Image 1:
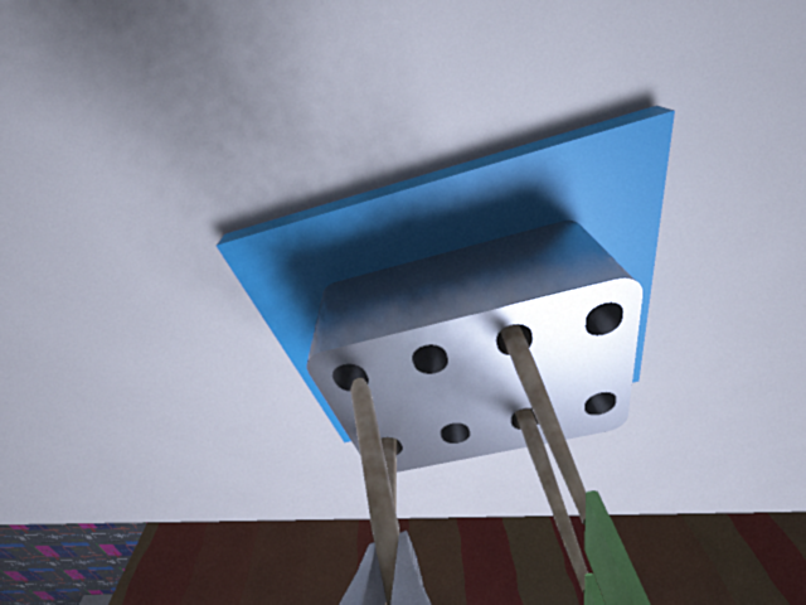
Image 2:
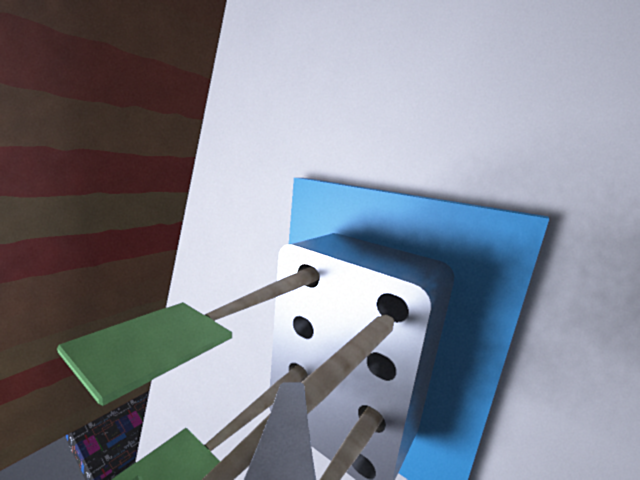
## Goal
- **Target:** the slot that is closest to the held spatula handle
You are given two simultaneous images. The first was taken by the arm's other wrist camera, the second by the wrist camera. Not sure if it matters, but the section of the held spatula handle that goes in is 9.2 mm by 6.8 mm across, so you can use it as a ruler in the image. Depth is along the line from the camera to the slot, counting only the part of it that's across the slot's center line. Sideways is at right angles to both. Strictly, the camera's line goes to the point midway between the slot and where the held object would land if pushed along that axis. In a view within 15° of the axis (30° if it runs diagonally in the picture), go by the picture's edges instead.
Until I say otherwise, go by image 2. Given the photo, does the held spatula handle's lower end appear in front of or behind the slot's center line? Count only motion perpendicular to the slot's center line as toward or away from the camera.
behind
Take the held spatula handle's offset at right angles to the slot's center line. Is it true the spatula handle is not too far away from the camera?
No
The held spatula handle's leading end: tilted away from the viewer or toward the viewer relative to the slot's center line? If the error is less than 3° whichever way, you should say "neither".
toward
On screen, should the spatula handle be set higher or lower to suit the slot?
higher
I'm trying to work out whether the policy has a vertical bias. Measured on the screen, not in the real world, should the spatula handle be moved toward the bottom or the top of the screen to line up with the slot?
Top
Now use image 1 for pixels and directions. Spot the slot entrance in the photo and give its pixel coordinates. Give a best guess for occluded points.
(350, 378)
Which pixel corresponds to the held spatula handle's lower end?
(359, 382)
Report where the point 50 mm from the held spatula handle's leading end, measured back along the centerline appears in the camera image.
(385, 525)
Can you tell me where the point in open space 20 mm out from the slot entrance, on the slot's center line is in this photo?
(346, 422)
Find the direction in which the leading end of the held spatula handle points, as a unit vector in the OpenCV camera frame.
[-0.23, -0.62, 0.75]
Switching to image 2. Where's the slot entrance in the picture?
(391, 307)
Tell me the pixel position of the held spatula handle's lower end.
(388, 320)
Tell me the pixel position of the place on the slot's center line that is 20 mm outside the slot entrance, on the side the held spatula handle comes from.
(372, 324)
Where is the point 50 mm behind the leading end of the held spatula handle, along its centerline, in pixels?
(311, 391)
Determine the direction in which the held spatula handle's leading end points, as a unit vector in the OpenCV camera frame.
[0.67, -0.29, 0.69]
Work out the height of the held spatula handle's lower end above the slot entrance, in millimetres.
4 mm
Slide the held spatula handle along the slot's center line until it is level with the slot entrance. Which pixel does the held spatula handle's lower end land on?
(392, 316)
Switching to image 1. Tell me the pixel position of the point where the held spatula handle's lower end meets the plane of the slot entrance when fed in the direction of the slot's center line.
(360, 374)
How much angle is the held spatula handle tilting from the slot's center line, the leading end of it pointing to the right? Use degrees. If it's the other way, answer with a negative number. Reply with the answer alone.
-11
